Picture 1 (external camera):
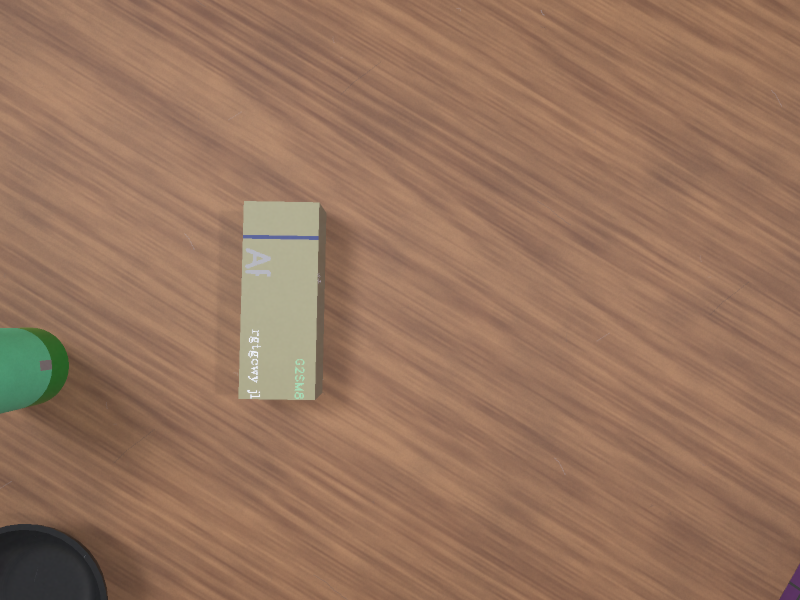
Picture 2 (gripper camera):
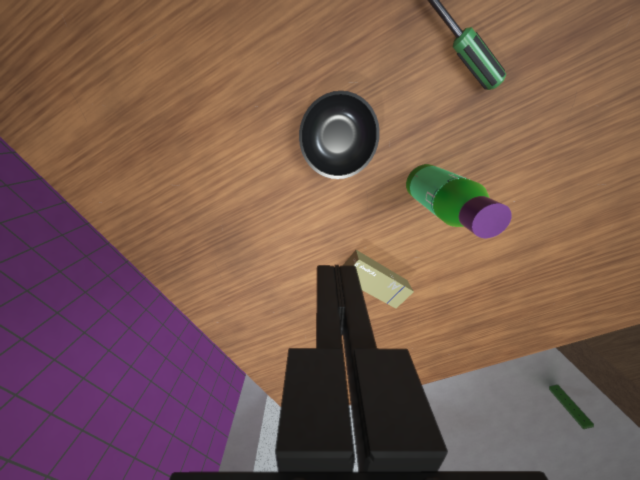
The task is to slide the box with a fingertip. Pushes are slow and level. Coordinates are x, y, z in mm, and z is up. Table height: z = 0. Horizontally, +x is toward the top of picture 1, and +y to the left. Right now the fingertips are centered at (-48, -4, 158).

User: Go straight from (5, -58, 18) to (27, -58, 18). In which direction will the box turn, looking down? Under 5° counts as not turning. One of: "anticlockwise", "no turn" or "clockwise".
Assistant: no turn
